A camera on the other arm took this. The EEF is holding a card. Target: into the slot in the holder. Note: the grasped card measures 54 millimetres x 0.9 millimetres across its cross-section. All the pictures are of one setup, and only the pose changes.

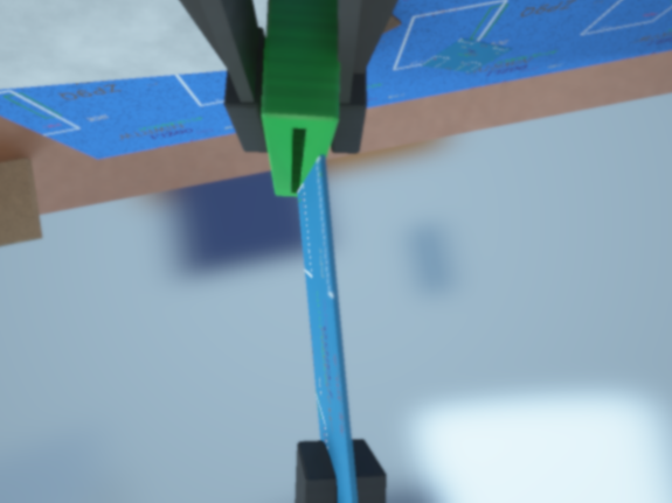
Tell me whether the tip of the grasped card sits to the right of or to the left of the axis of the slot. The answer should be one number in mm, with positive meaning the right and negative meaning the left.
2.4

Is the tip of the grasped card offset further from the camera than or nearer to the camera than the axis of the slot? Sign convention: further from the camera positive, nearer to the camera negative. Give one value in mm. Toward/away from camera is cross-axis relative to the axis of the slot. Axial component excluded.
-3.6

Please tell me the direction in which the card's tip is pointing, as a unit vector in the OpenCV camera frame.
[-0.09, -1.00, 0.02]

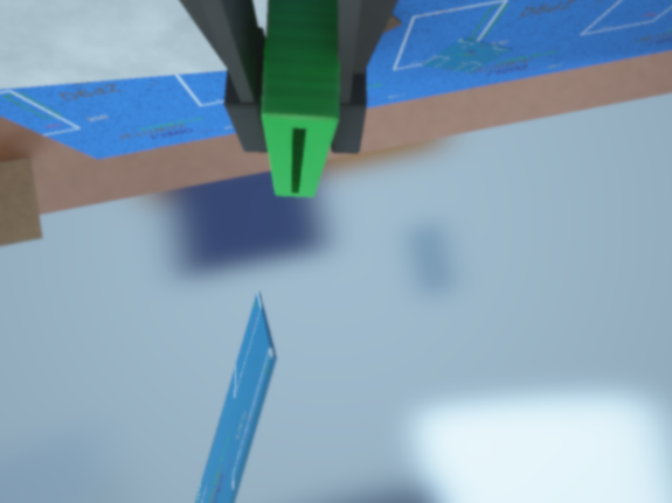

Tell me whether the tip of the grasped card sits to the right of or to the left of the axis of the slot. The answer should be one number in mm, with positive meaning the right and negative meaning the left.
-5.8

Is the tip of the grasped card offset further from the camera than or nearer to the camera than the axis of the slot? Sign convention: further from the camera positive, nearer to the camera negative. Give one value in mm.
3.1

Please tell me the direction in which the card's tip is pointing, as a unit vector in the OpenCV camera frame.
[0.28, -0.96, 0.02]

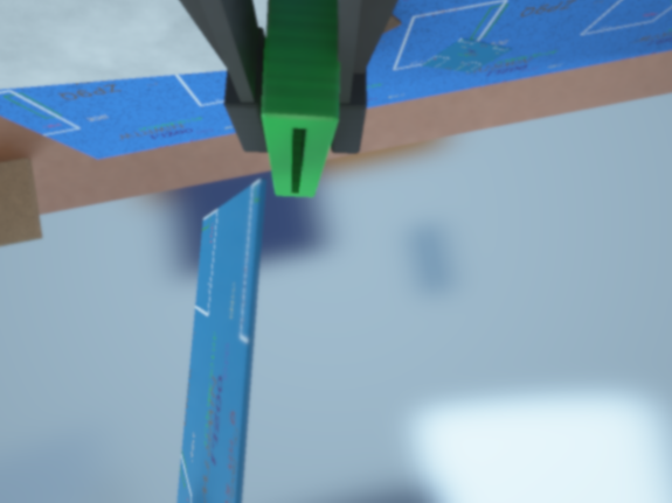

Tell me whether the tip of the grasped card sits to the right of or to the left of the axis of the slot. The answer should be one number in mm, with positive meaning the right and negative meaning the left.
-14.3

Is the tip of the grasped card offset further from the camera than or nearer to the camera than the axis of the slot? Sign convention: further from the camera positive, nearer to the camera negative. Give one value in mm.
-9.7

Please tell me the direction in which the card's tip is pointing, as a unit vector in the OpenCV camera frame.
[0.05, -0.99, 0.13]

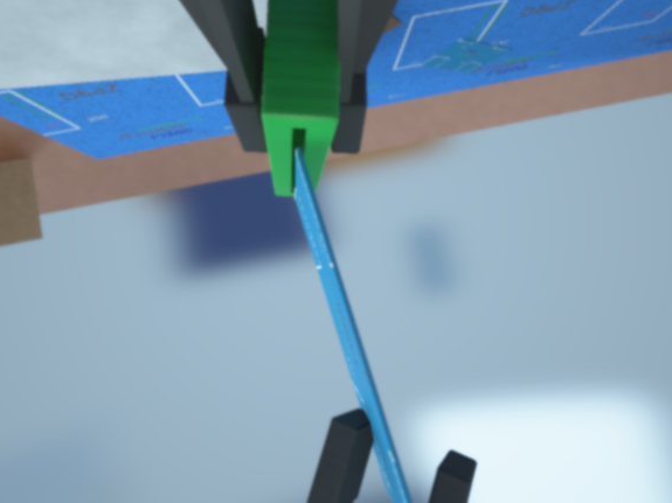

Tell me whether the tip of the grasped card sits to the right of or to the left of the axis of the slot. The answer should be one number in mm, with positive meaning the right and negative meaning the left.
0.1

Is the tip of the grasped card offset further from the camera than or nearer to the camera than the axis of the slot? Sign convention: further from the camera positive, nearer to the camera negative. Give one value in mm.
6.7

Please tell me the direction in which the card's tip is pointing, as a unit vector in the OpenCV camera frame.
[-0.30, -0.95, 0.08]

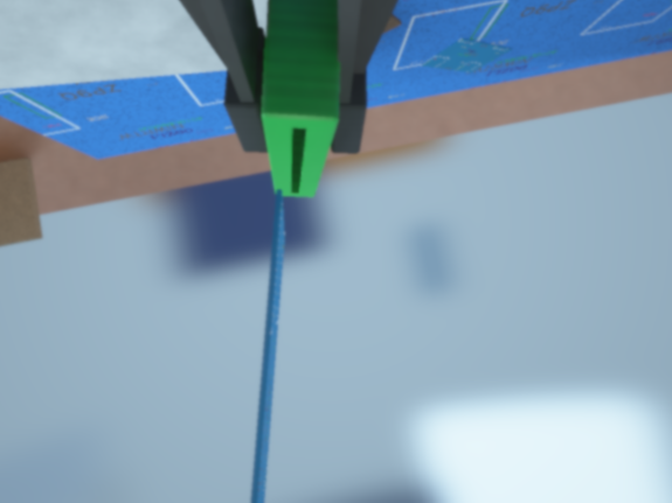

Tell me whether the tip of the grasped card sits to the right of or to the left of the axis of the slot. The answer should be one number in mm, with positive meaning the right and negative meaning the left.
-2.9

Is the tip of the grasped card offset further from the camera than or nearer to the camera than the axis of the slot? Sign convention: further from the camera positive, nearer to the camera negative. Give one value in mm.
-1.3

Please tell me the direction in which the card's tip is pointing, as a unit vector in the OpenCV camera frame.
[0.06, -0.98, 0.19]

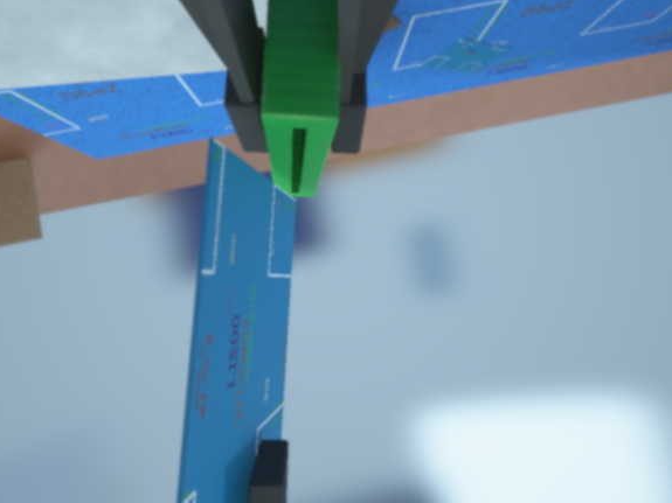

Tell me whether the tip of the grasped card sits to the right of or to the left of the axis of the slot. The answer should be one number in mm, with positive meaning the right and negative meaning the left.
-7.2

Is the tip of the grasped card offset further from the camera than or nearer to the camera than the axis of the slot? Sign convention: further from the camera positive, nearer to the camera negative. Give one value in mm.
1.3

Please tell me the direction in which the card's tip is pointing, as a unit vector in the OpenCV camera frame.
[0.05, -0.99, 0.13]
